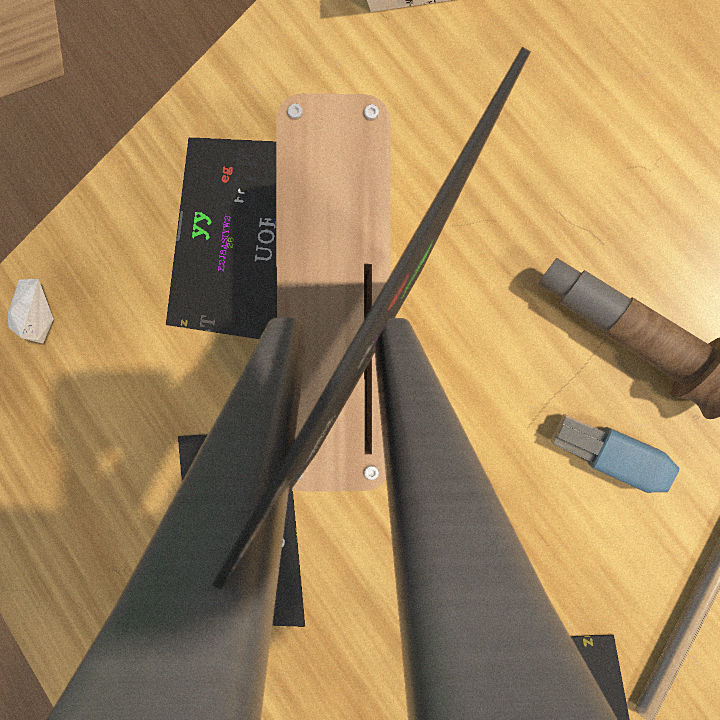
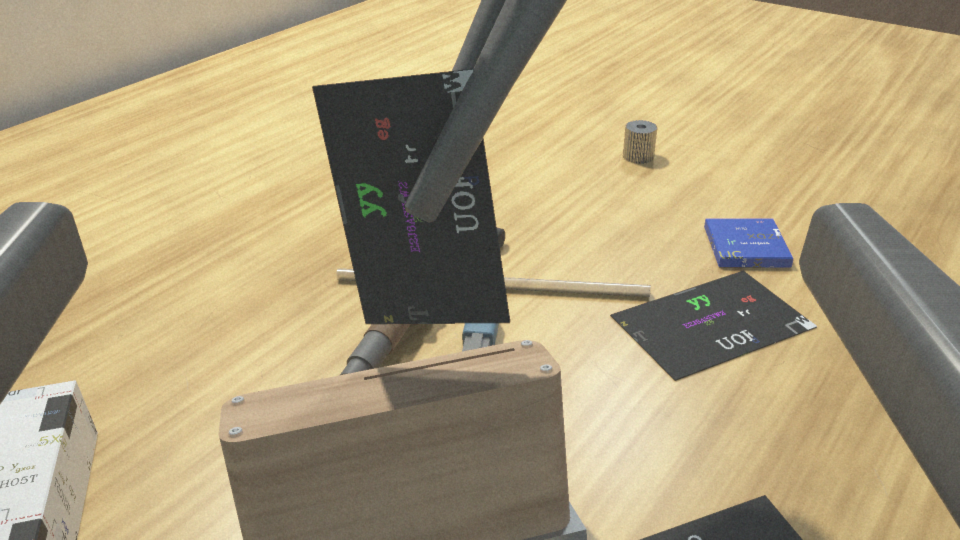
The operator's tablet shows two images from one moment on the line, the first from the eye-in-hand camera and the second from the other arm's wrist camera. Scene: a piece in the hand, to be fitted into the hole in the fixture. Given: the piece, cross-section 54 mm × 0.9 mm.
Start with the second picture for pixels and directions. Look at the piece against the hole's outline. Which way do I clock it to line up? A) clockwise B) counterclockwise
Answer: B

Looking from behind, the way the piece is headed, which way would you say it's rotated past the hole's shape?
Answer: Clockwise.

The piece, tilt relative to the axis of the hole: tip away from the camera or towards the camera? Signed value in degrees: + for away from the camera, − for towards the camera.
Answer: 3

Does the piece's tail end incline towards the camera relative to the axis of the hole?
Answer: Yes

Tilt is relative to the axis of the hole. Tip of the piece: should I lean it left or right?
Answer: Left.

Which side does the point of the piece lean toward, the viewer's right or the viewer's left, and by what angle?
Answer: The viewer's right, 3°

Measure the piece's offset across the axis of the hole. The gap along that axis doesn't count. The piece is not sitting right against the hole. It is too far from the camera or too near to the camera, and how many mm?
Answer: Too near to the camera, by 0.6 mm.

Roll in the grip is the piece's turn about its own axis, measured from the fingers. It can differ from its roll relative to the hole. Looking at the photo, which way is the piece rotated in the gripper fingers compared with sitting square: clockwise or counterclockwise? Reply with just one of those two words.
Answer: clockwise

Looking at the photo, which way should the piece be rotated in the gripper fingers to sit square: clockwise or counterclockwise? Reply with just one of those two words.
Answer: counterclockwise
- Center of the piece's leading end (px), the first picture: [368, 360]
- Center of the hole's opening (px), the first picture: [368, 359]
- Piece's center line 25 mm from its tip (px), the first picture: [369, 354]
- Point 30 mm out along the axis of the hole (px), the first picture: [374, 361]
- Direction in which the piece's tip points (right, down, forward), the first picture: [0.01, 0.05, 1.00]
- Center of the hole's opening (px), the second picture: [440, 363]
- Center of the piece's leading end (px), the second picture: [436, 323]
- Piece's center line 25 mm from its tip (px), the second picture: [423, 258]
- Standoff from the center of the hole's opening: 16.0 mm
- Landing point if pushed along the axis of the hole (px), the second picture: [441, 364]
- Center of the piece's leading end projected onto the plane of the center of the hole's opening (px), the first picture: [365, 359]

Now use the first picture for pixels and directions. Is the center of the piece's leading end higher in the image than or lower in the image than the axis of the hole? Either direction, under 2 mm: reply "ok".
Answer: ok

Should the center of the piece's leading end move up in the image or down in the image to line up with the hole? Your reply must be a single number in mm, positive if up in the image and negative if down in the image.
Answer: 0.0

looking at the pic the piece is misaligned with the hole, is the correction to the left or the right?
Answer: to the right

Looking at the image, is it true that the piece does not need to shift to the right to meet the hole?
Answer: No
